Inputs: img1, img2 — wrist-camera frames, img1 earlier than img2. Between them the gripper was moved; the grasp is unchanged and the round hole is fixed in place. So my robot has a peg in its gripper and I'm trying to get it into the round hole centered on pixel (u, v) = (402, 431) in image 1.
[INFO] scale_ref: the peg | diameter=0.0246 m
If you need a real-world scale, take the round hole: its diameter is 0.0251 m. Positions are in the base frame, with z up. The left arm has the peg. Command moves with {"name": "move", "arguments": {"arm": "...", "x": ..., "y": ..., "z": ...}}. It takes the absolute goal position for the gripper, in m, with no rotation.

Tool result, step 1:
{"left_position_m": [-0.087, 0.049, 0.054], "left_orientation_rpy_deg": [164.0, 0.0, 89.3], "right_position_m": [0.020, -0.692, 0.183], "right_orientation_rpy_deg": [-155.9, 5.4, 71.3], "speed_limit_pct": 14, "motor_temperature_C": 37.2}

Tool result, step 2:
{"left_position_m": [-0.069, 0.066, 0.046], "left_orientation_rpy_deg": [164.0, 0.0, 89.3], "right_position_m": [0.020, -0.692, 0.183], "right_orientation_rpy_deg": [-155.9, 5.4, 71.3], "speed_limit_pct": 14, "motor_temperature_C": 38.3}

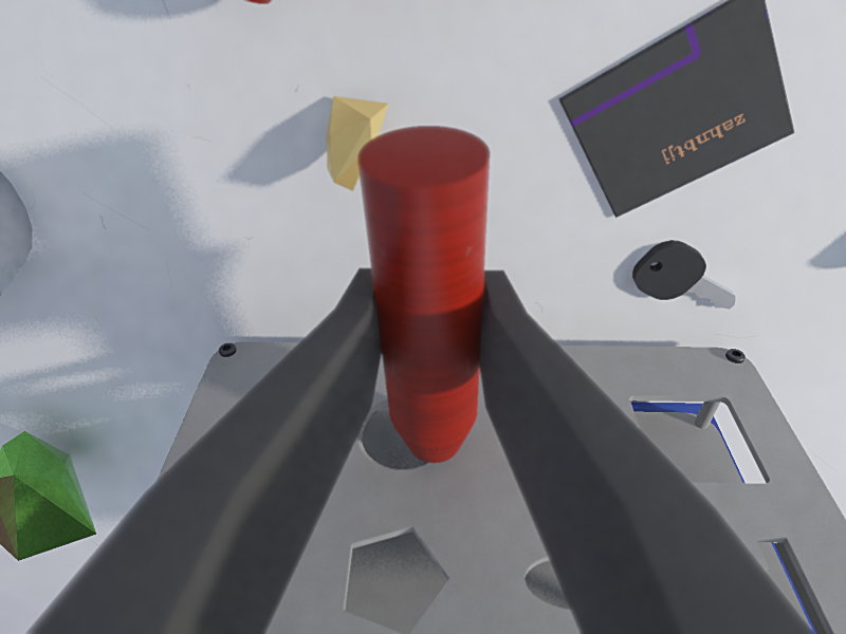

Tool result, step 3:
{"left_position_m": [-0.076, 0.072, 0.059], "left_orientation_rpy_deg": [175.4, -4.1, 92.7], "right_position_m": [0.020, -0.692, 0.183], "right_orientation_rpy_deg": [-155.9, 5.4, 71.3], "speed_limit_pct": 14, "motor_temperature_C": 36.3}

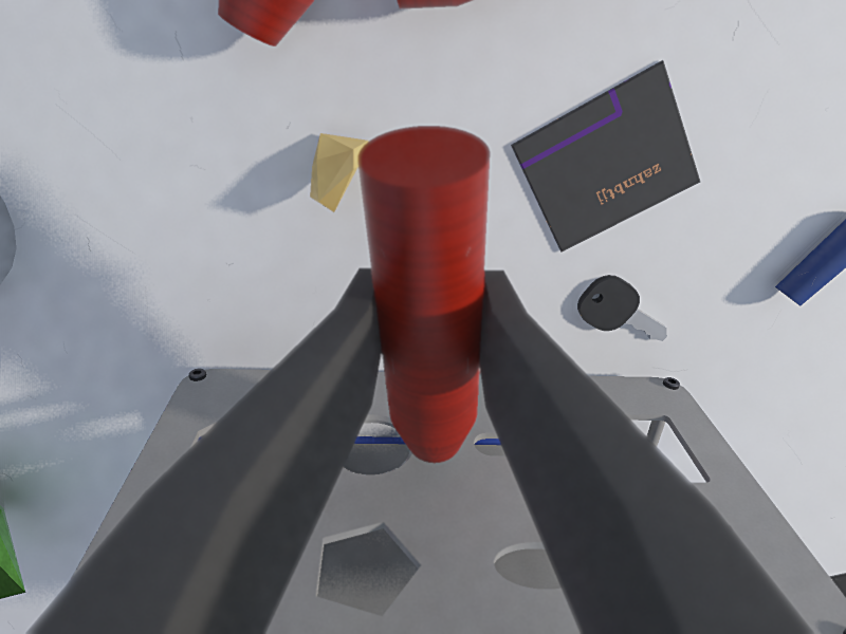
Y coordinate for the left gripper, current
0.072
